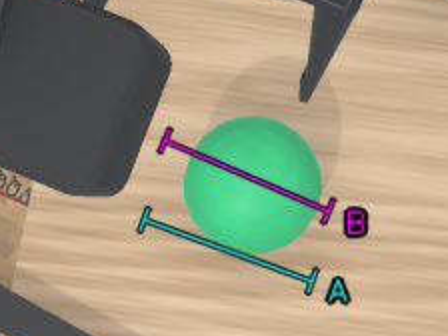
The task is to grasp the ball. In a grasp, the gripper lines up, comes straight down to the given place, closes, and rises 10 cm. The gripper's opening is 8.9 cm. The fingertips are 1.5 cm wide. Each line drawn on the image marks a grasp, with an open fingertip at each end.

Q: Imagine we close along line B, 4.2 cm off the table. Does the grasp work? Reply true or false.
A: true
